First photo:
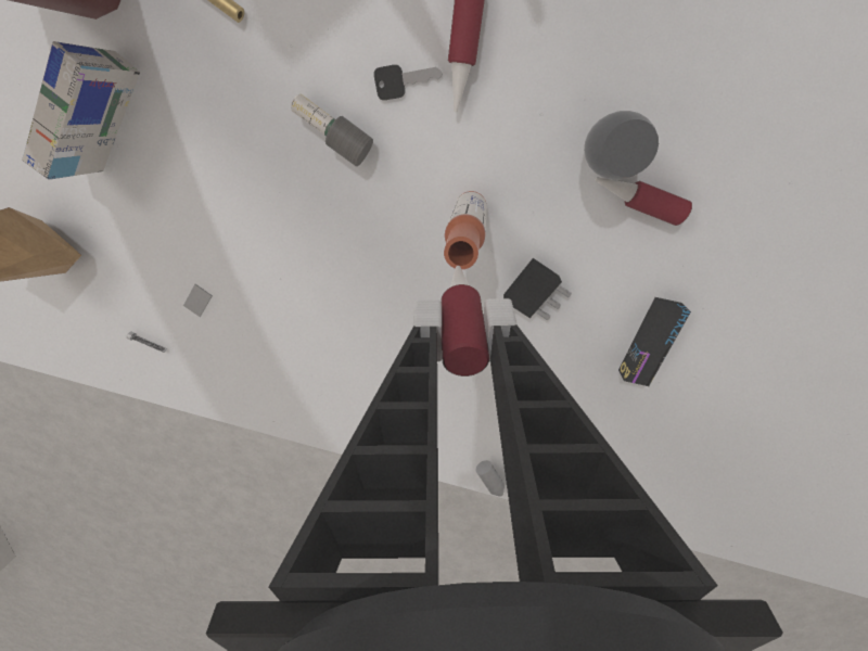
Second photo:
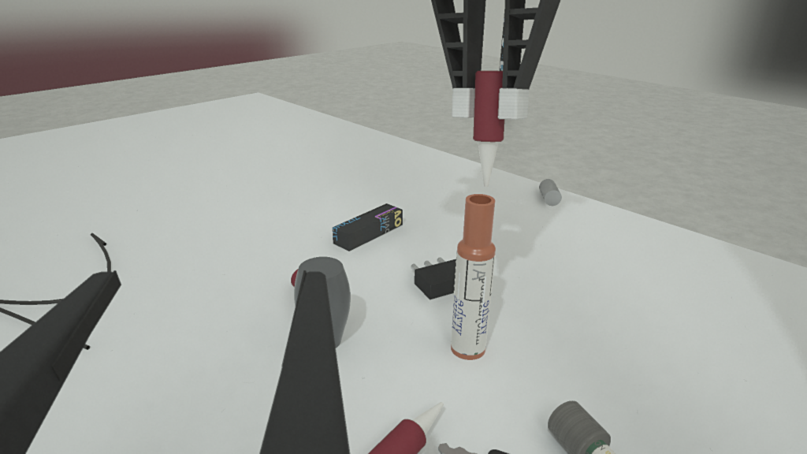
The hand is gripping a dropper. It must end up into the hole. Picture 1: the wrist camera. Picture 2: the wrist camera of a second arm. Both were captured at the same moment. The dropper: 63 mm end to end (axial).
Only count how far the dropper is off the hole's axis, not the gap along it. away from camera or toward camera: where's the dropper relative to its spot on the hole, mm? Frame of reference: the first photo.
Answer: away from camera, 5.0 mm
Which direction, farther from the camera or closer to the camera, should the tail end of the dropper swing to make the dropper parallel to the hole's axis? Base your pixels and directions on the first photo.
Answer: closer
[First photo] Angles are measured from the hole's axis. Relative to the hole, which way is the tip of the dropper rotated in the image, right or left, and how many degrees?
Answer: Left, 9 degrees
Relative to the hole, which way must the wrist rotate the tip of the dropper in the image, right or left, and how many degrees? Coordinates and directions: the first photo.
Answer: Right, 9 degrees
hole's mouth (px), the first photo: (460, 253)
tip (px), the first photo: (458, 267)
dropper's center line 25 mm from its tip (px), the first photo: (460, 298)
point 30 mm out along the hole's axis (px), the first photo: (456, 275)
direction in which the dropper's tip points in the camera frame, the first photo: [0.00, -0.64, 0.77]
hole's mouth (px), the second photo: (480, 199)
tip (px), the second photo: (486, 186)
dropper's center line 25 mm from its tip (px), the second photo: (488, 142)
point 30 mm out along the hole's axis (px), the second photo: (484, 149)
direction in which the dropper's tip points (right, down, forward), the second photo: [-0.02, 0.98, 0.22]
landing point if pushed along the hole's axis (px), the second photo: (485, 196)
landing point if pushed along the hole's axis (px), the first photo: (459, 263)
